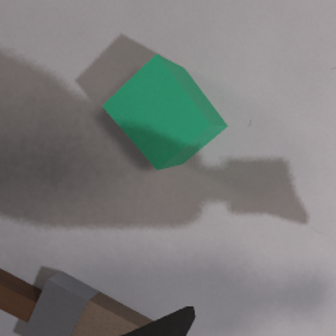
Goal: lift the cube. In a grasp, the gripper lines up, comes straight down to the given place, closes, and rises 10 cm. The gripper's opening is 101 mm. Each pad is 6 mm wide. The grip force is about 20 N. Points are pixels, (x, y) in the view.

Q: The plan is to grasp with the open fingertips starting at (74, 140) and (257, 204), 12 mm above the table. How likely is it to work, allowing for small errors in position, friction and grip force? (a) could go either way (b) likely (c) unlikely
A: c
